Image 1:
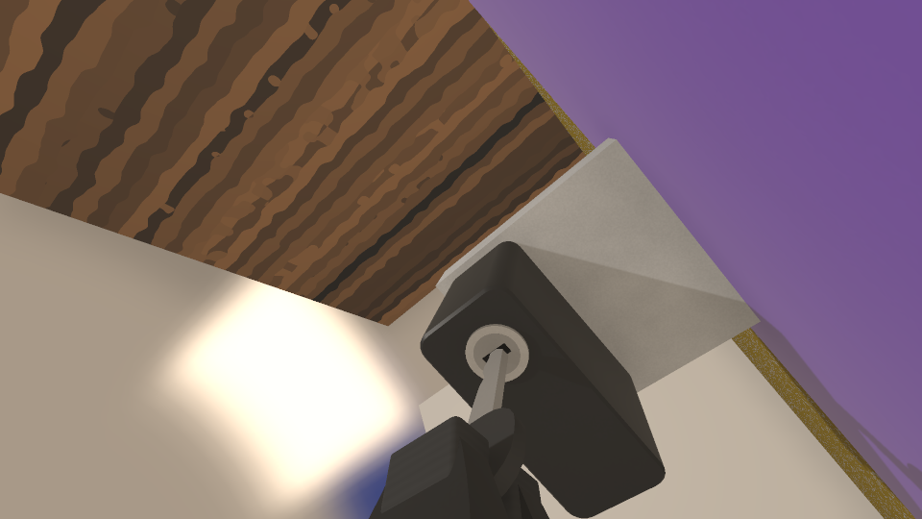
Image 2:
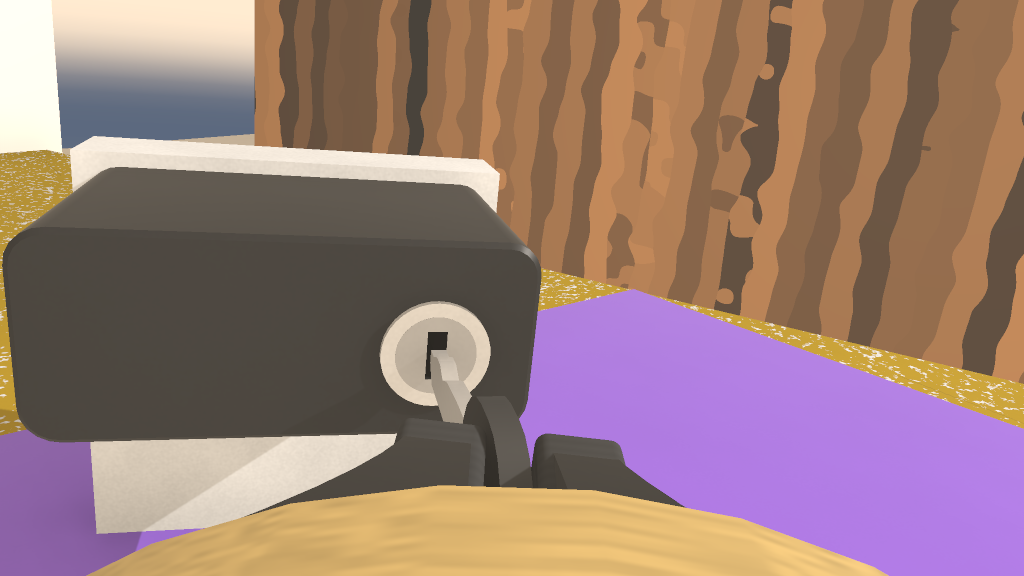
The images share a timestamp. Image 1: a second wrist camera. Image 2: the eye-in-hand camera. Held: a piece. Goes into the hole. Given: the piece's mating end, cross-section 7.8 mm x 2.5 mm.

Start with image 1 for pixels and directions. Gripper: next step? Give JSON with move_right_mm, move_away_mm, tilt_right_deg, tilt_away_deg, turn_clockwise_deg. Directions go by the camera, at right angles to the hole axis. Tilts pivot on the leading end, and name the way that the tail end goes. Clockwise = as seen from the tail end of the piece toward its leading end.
{"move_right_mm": 0.2, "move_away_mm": 0.2, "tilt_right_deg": 0, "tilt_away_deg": 0, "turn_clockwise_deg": 0}
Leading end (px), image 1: [495, 354]
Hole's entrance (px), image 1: [496, 354]
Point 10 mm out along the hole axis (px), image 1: [493, 373]
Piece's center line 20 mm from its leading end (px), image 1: [488, 394]
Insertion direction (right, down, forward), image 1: [0.17, -0.29, 0.94]
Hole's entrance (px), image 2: [436, 355]
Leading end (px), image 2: [438, 356]
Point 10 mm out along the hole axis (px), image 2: [445, 381]
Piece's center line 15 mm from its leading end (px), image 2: [452, 395]
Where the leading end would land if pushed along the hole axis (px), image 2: [438, 355]
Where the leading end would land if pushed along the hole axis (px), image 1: [496, 354]
